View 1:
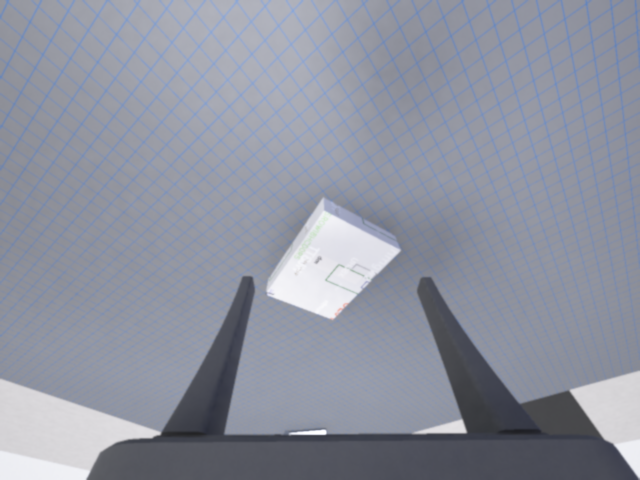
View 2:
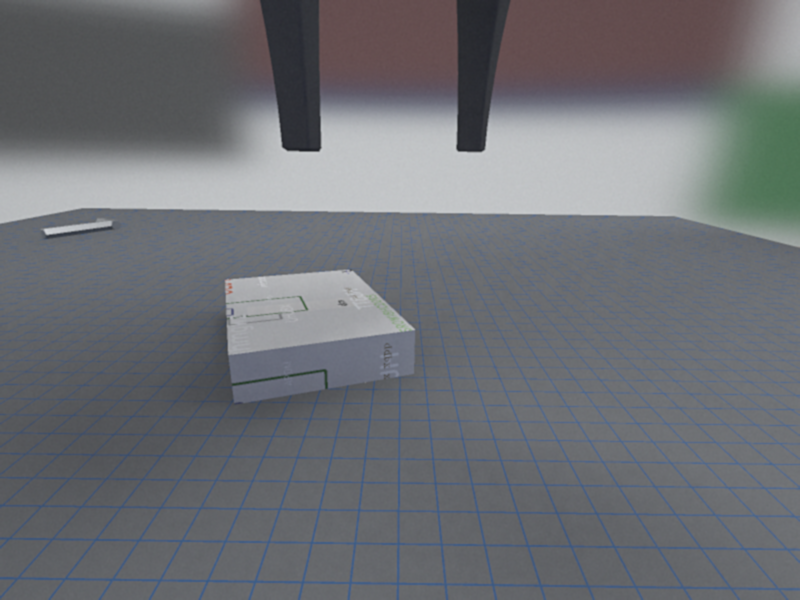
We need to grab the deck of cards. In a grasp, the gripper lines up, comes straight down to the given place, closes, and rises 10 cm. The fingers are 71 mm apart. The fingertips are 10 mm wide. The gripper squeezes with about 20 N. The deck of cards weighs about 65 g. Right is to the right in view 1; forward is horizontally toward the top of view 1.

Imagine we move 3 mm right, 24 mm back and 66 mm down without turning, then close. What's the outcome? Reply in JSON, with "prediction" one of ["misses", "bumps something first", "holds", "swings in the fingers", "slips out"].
{"prediction": "bumps something first"}
